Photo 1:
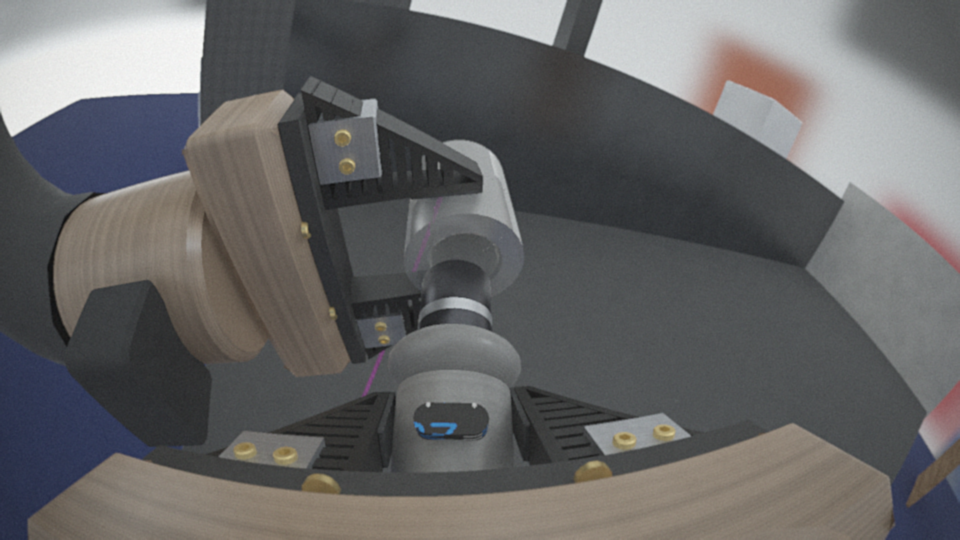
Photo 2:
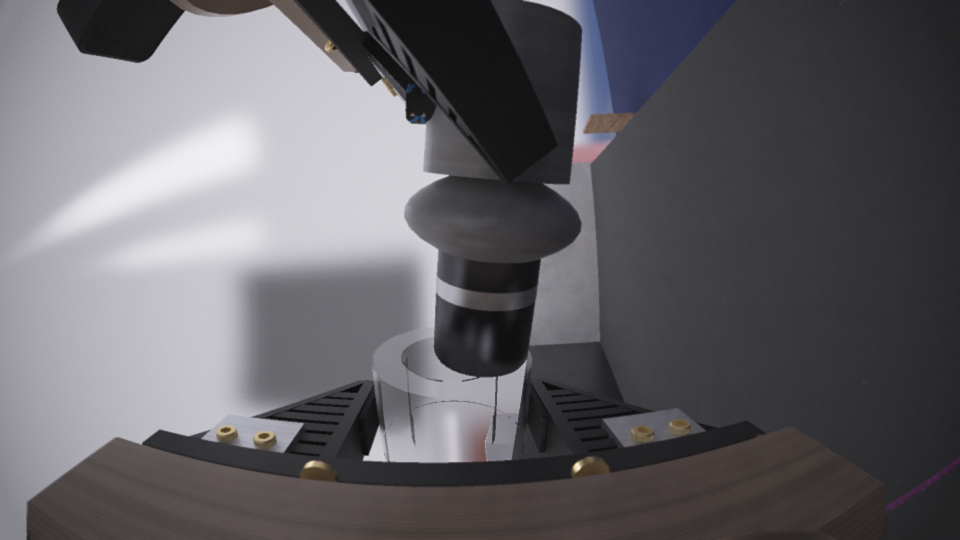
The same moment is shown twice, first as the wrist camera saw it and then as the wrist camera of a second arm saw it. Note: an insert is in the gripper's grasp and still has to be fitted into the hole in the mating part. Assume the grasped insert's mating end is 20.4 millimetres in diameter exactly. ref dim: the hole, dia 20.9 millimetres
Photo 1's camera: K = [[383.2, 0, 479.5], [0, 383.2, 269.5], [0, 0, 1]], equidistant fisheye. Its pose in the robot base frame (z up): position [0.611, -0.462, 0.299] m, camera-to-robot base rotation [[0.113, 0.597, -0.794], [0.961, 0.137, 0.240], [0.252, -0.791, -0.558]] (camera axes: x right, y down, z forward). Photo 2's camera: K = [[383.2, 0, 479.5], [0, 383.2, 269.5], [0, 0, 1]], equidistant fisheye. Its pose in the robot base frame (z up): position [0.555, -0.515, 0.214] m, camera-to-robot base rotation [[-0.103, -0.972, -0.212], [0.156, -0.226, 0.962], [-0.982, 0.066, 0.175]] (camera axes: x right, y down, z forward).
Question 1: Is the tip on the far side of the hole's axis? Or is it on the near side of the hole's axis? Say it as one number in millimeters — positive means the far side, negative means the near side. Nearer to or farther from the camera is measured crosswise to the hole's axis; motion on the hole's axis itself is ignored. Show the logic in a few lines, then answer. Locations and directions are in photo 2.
Photo 2: tip at (480, 353), hole at (451, 355)
Photo 1: tip at (456, 281), hole at (464, 263)
Let g be the gap along the axis, d the offset away from photo 2's camera, and s the offset to the right in photo 2
s ≈ 6.3 mm
In photo 2 it looks 0.3 mm out along the axis: 0.9 g + 0.44 d - 0.02 s = 0.3
In photo 1 it looks -2.8 mm across the axis (right is positive): 0.99 d - 0.11 s = -2.8
Solving: g = 1.5 mm, d = -2.1 mm
Answer: -2.1

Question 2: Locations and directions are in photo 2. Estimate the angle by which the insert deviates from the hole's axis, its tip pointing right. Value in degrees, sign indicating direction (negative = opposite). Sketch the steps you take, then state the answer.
Tip at (480, 353)
50 mm back along its center line: (501, 111)
If it were straight, that would be at (484, 112)
The difference has a component of 16.8 px right
At about 5.23 px/mm, that's 16.8 / 5.23 = 3.2 mm
Its rear end leans asin(3.2 / 50) = 4° that way, so its tip points left
Answer: -4

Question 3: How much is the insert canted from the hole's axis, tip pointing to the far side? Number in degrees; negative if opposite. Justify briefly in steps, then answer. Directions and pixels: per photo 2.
If it were straight, the insert would be seen about 64° from end-on
It's seen about 61° from end-on
Its rear end leans 64 - 61 = 3° to the near side, so its tip points to the far side
Answer: 3
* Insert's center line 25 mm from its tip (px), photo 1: (454, 352)
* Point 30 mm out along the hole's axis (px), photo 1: (471, 346)
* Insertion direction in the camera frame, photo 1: [-0.08, -0.69, 0.72]
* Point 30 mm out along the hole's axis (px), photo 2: (451, 220)
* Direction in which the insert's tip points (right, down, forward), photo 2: [-0.08, 0.95, 0.29]
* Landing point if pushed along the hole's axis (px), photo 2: (480, 359)
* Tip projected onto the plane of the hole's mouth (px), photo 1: (456, 278)
